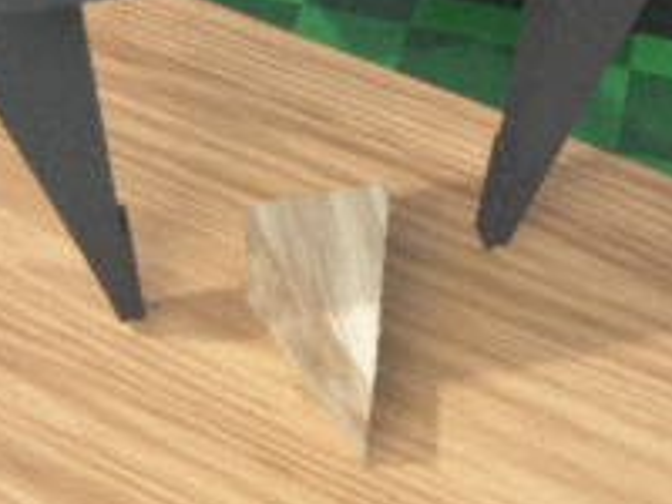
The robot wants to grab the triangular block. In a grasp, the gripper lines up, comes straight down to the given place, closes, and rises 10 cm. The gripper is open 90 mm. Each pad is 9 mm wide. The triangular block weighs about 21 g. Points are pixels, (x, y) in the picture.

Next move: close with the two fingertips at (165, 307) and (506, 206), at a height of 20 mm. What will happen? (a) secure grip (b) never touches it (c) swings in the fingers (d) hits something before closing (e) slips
a
